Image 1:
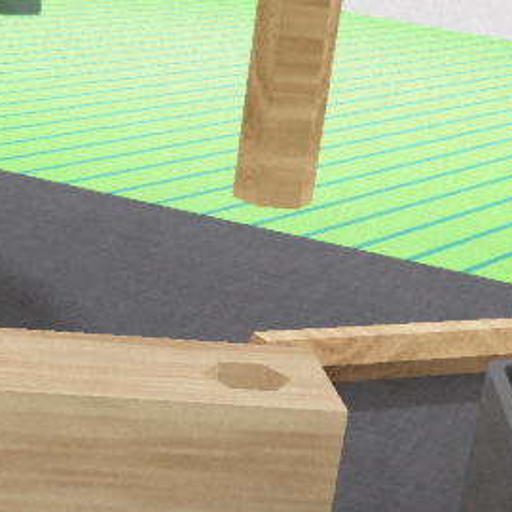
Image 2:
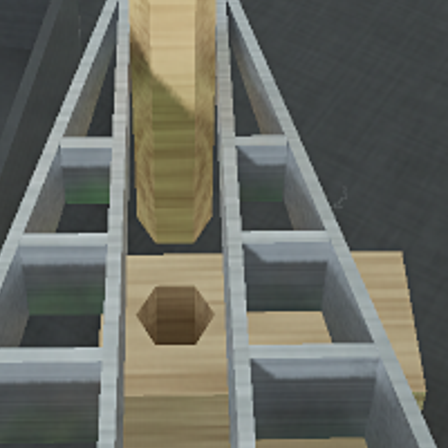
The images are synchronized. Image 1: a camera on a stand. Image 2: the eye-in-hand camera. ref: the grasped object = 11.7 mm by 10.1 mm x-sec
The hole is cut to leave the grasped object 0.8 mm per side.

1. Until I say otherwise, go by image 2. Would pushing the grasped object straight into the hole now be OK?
Yes. It's lined up and straight, so slide it straight in.
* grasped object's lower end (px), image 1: [272, 199]
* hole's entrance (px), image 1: [247, 376]
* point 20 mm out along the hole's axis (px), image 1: [265, 245]
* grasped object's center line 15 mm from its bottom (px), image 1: [287, 92]
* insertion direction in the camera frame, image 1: [-0.09, 0.89, 0.44]
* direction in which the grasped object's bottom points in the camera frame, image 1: [-0.09, 0.89, 0.44]
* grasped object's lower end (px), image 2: [174, 216]
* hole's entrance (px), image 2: [175, 314]
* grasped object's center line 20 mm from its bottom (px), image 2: [173, 130]
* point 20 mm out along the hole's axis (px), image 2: [174, 243]
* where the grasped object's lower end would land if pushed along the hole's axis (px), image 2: [175, 314]
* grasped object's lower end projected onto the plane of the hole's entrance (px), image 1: [247, 376]
